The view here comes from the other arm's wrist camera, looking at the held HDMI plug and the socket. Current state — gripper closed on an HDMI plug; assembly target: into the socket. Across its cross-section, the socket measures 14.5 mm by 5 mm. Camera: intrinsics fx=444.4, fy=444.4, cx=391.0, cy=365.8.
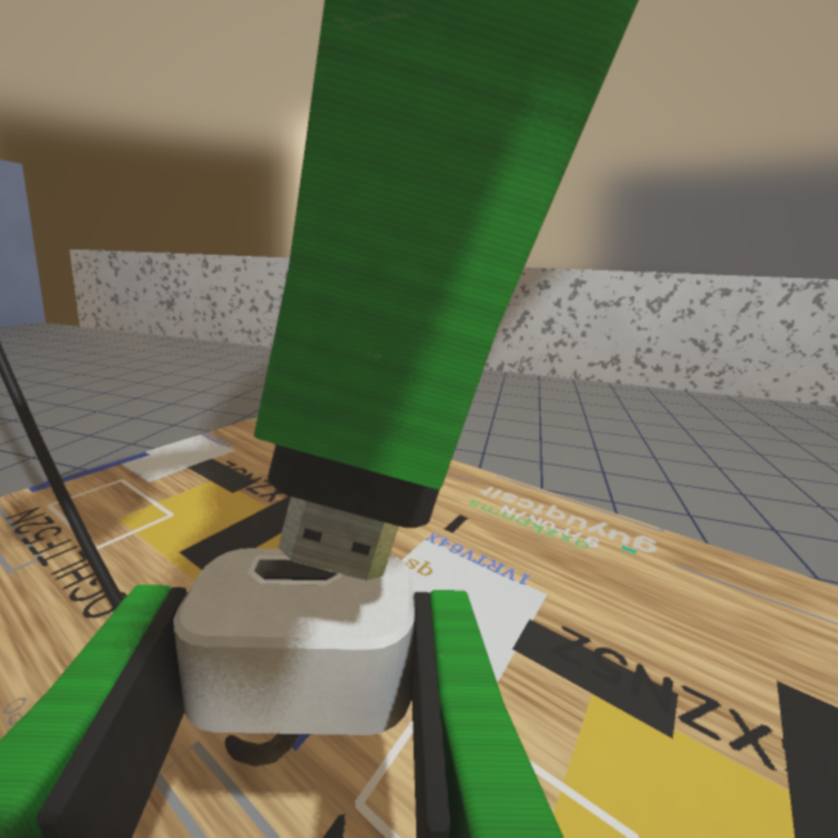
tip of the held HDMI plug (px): [331, 561]
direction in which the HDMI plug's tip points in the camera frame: [-0.27, 0.95, 0.17]
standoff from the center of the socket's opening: 12.8 mm
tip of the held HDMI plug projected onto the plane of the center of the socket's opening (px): [332, 642]

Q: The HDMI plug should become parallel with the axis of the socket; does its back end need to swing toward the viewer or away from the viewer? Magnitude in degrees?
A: toward, 1°

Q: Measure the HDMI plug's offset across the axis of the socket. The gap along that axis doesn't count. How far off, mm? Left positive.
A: -4.7 mm

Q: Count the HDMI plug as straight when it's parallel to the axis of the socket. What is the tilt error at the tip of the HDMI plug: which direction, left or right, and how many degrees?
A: Left, 15°

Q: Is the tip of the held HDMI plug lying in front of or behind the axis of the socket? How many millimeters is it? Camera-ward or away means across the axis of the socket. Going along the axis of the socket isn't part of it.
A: in front, 15.3 mm

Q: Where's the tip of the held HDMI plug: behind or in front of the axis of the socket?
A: in front
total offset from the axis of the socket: 16.0 mm
